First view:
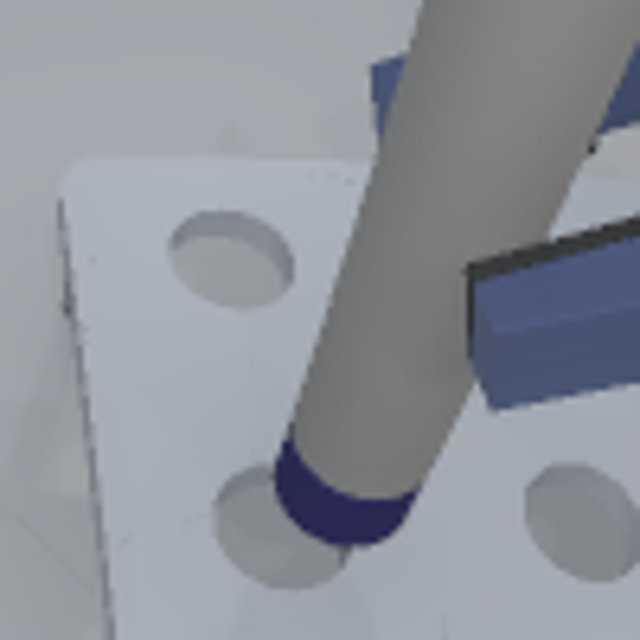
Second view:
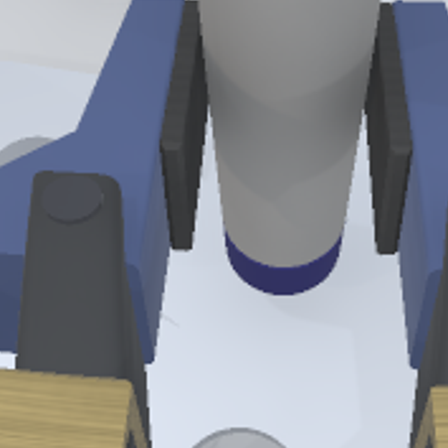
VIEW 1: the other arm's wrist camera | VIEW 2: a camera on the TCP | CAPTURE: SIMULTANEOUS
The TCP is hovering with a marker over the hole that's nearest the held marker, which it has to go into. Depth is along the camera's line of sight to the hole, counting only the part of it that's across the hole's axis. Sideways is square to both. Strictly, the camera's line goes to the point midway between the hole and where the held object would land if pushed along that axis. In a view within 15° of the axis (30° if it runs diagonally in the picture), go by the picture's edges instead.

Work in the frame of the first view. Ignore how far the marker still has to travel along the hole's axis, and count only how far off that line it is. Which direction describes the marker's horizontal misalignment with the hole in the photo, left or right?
Right

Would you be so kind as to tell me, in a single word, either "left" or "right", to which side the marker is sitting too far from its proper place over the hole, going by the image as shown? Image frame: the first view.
right

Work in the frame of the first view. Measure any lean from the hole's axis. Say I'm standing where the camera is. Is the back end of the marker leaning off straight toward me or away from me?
Toward

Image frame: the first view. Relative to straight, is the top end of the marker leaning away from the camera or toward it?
It leans 2 degrees toward the camera.

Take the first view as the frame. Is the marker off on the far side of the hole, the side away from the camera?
Yes

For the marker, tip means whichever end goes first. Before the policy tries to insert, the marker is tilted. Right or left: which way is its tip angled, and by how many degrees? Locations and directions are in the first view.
Right, 2 degrees

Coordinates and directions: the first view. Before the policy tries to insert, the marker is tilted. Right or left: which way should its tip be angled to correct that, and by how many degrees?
Left, 2 degrees
